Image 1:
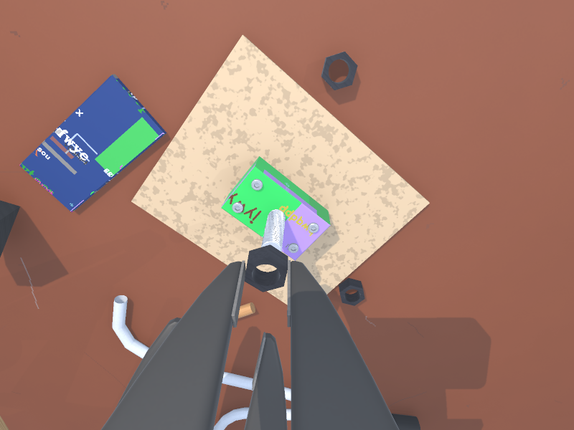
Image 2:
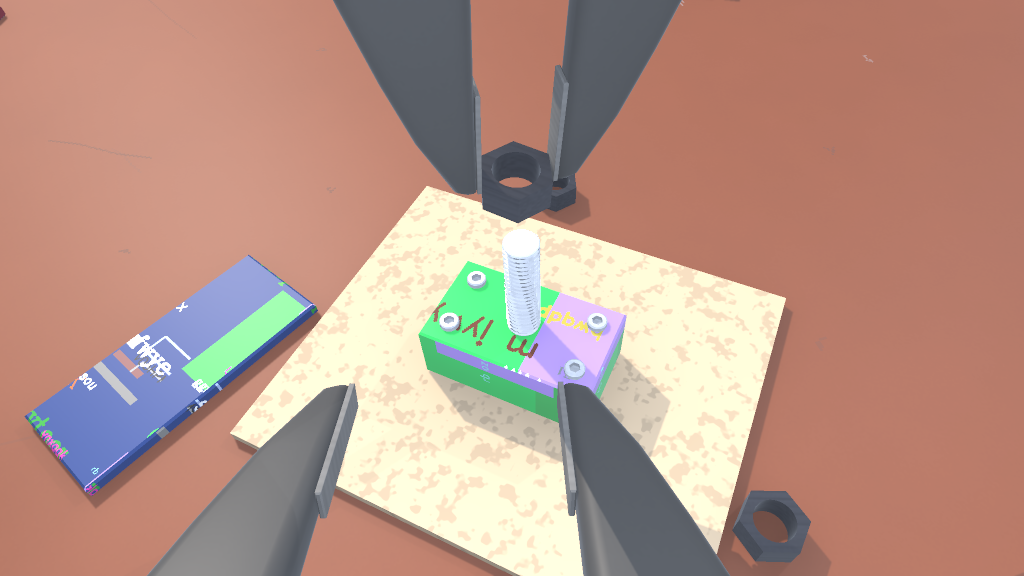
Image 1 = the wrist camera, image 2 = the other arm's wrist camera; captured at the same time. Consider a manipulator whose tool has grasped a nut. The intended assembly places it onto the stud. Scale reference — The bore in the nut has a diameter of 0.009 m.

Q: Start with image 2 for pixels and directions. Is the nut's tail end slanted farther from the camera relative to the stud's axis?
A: no

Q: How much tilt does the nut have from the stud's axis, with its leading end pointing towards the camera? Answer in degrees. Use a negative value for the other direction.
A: -5

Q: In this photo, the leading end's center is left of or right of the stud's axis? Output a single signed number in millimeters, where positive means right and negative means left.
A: -0.8

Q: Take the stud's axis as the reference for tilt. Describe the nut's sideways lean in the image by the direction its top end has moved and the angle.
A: Right, 3°

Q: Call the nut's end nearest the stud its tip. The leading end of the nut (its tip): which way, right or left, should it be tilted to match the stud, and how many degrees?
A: Right, 3°

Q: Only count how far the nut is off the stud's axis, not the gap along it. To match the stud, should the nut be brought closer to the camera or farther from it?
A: Closer

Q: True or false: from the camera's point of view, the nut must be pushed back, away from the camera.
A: False
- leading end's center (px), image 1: (267, 261)
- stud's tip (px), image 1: (271, 250)
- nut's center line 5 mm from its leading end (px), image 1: (266, 271)
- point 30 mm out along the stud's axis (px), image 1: (261, 306)
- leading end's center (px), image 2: (515, 194)
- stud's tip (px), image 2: (521, 242)
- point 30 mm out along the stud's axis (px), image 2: (516, 120)
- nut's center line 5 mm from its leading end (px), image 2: (515, 176)
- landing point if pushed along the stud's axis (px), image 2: (516, 233)
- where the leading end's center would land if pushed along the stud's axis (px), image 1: (270, 244)

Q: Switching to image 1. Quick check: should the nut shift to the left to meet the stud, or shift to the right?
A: It should shift to the right.

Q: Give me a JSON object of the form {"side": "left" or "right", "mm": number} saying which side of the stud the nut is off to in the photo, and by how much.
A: {"side": "left", "mm": 0.7}

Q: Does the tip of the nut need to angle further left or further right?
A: Further right

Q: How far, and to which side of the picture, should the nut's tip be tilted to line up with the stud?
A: 3° to the right
